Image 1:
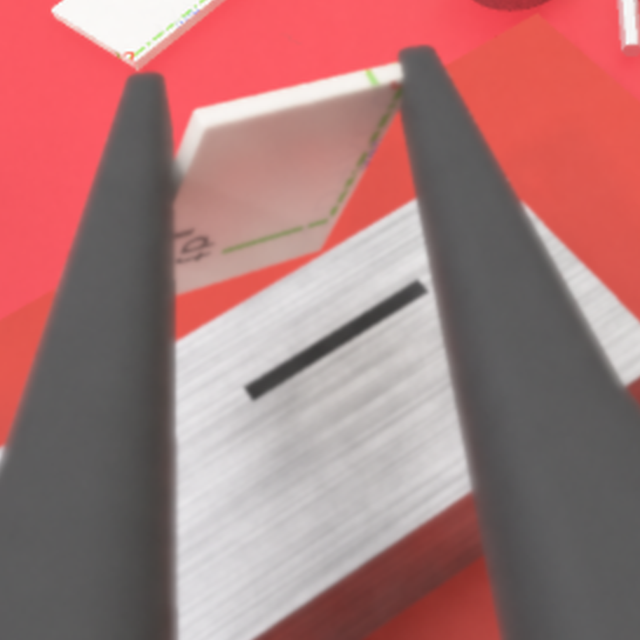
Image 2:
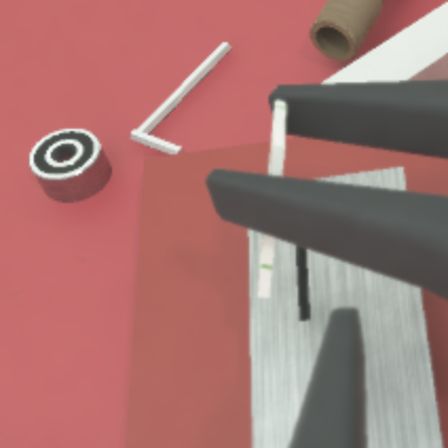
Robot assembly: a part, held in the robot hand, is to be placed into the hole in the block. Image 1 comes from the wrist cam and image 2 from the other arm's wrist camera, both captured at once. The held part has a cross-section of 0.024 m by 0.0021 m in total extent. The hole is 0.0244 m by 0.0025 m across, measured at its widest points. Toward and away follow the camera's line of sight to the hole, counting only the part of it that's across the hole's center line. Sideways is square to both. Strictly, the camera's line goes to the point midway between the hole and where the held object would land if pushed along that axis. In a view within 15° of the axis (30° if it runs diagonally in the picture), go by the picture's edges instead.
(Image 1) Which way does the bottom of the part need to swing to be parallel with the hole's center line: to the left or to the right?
Right

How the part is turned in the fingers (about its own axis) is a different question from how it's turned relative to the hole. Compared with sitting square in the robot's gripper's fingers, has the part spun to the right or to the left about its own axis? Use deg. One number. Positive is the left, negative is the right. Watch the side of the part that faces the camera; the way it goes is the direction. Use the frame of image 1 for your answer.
-24

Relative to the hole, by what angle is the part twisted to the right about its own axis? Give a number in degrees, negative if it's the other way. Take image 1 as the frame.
-1

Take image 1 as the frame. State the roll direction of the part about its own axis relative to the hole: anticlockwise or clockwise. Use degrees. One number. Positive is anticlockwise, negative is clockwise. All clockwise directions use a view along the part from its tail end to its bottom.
-1

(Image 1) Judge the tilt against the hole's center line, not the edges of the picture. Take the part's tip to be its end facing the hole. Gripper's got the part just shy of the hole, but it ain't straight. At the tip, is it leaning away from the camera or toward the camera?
Away

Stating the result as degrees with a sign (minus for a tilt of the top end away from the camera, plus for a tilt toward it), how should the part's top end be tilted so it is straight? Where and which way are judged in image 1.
-12°

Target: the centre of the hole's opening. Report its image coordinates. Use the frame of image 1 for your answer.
[337, 338]

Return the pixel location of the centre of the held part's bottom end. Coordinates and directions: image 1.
[224, 271]

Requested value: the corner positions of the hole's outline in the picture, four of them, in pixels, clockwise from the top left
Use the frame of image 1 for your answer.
[242, 386], [418, 278], [429, 291], [252, 402]

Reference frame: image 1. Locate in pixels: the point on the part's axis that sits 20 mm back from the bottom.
[275, 165]

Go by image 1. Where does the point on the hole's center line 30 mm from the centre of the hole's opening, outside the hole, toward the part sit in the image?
[287, 172]

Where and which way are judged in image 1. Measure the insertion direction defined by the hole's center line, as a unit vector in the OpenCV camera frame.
[0.15, 0.69, 0.70]

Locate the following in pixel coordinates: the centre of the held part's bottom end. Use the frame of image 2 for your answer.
[264, 268]

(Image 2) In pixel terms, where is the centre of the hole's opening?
[302, 276]

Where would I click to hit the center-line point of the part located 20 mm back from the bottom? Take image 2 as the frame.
[274, 178]

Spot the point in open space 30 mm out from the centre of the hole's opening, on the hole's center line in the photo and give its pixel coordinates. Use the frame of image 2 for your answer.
[273, 183]

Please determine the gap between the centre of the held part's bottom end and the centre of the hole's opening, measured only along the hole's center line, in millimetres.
14.8

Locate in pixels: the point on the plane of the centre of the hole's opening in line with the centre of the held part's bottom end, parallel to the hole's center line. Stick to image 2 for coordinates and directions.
[280, 310]

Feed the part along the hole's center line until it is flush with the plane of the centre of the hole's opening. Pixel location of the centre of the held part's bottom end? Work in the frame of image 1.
[253, 347]
